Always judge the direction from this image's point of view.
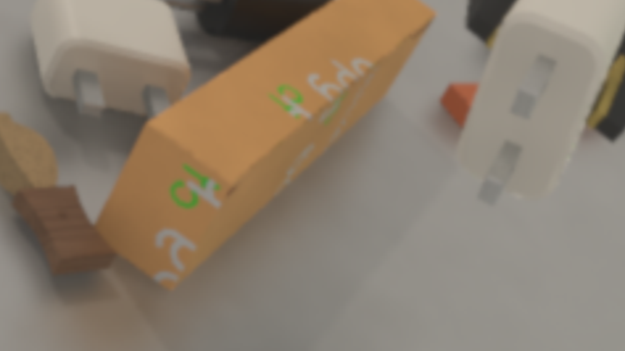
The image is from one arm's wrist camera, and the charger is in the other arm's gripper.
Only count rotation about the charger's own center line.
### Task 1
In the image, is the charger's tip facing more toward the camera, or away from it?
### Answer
Toward
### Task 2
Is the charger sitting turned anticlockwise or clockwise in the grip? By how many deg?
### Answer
17° anticlockwise
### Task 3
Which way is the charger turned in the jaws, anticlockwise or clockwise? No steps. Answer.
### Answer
Anticlockwise
